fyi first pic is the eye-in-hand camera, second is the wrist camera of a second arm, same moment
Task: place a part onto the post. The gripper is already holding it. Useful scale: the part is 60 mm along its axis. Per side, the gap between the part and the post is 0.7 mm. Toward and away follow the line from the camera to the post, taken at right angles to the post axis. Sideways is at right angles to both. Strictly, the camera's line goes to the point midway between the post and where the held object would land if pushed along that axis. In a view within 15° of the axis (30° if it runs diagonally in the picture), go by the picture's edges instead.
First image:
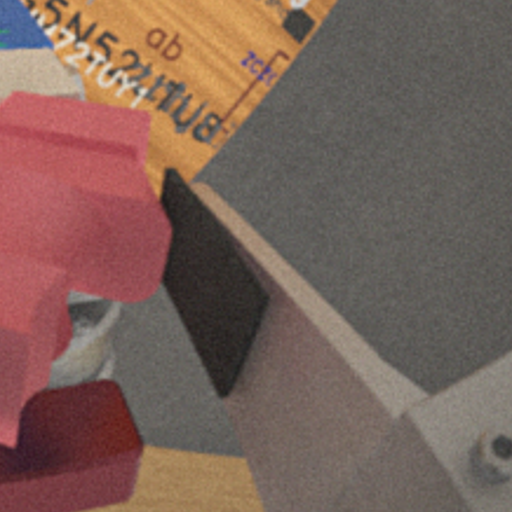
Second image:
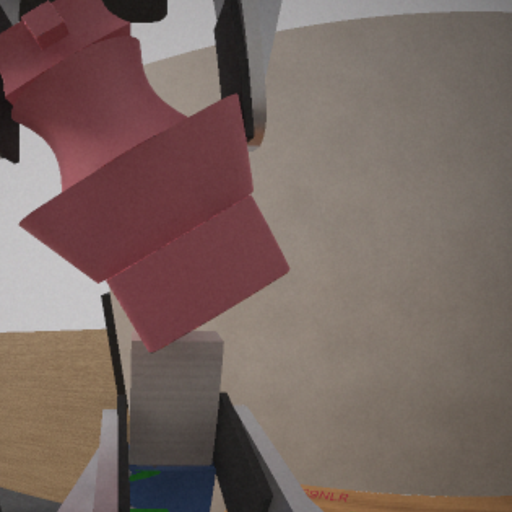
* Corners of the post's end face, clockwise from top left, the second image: (132, 330), (216, 331), (224, 341), (131, 341)
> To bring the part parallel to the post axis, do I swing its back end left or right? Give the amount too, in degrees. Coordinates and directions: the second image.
31° right
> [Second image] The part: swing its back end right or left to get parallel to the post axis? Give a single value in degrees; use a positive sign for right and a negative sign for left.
31
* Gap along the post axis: 7.3 mm
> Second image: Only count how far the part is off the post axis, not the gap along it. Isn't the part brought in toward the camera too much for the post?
Yes
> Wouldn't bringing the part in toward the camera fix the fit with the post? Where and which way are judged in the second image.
No
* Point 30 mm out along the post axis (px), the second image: (179, 180)
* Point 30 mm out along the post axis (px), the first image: (78, 194)
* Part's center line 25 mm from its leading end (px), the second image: (144, 185)
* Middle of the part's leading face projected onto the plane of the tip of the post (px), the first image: (67, 126)
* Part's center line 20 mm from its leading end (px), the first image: (43, 196)
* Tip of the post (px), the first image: (38, 113)
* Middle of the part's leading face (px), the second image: (212, 302)
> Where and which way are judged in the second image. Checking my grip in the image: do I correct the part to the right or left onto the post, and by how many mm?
Left, 6.7 mm
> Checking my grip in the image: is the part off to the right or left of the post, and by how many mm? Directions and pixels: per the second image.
Right, 6.7 mm
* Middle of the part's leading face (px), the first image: (76, 143)
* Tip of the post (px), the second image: (176, 335)
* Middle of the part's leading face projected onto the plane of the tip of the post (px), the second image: (210, 340)
